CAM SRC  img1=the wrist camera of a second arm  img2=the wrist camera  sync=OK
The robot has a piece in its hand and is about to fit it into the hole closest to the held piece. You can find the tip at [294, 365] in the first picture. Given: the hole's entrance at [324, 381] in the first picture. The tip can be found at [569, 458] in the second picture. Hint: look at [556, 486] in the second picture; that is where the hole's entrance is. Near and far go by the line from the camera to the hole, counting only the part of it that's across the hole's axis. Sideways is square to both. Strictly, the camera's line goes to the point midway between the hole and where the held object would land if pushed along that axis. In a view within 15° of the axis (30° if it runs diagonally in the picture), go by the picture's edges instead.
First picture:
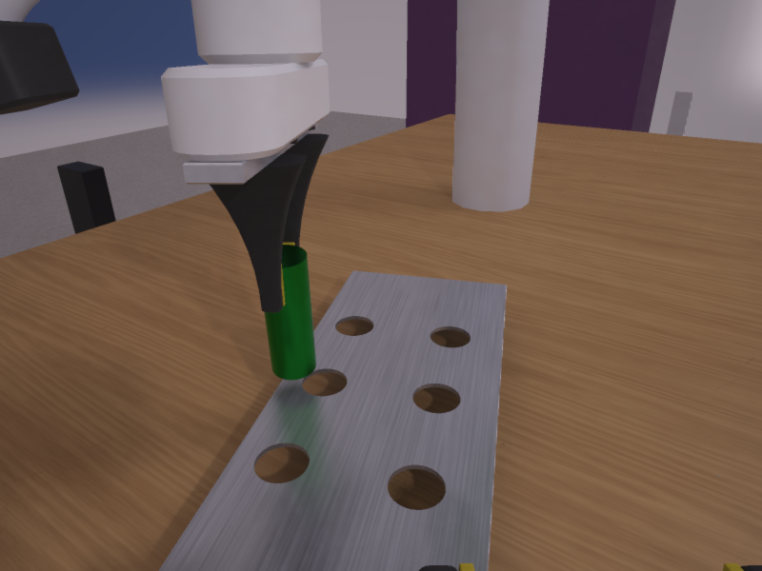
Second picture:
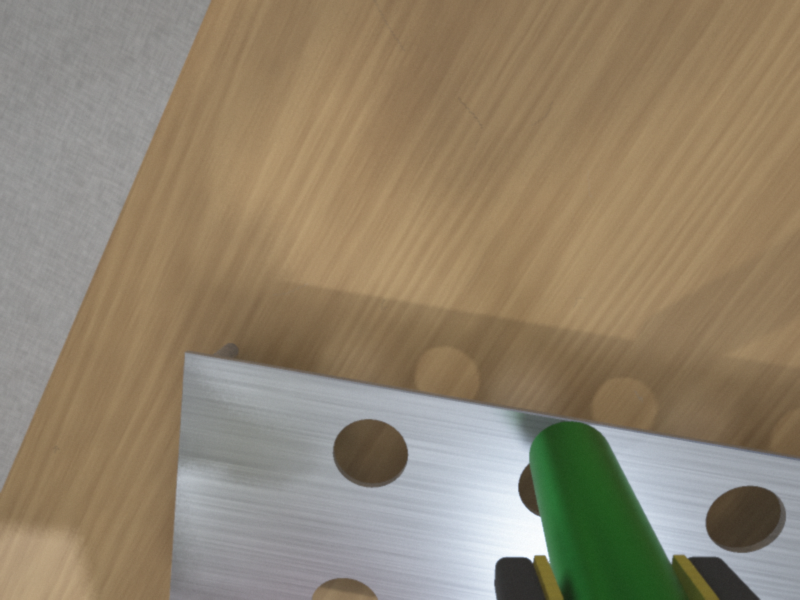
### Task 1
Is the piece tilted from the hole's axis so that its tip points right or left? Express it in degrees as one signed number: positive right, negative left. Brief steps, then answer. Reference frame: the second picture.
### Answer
Tip at [569, 458]
30 mm back along its center line: [597, 537]
If it were straight, that would be at [610, 537]
The difference has a component of 11.6 px left
At about 5.09 px/mm, that's 11.6 / 5.09 = 2.3 mm
Its rear end leans asin(2.3 / 30) = 4° that way, so its tip points right
Final answer: 4

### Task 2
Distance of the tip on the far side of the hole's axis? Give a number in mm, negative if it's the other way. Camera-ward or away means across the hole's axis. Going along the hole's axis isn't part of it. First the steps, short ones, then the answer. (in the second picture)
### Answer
The second picture: tip at [569, 458], hole at [556, 486]
The first picture: tip at [294, 365], hole at [324, 381]
Let g be the gap along the axis, d the offset away from the second picture's camera, and s the offset to the right in the second picture
s ≈ 6.4 mm
In the second picture it looks -5.4 mm out along the axis: 0.58 g + 0.82 d - 0.03 s = -5.4
In the first picture it looks 8.7 mm out along the axis: 0.81 g + 0.15 d + 0.57 s = 8.7
Solving: g = 8.5 mm, d = -12.4 mm
Final answer: -12.4
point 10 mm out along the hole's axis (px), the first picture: [323, 364]
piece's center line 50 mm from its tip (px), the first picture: [283, 273]
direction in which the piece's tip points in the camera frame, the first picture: [0.02, 0.86, 0.52]
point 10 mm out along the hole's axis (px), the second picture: [565, 509]
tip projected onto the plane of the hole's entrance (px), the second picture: [561, 441]
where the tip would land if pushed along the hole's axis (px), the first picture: [295, 380]

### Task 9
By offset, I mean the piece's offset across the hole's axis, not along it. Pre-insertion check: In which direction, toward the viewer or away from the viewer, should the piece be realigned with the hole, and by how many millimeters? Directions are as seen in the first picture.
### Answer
Toward the viewer, 3.5 mm
